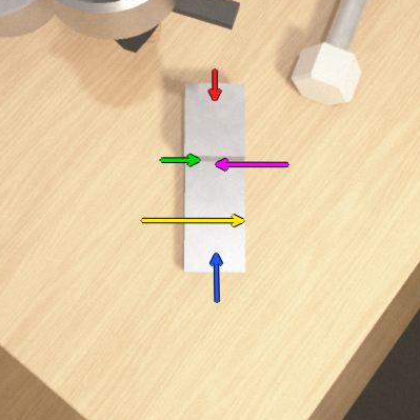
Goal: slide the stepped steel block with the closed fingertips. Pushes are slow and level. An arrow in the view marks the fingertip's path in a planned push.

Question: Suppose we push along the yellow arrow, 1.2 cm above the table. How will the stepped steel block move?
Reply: It slides, and turns counterclockwise by about 35° (seen from above).
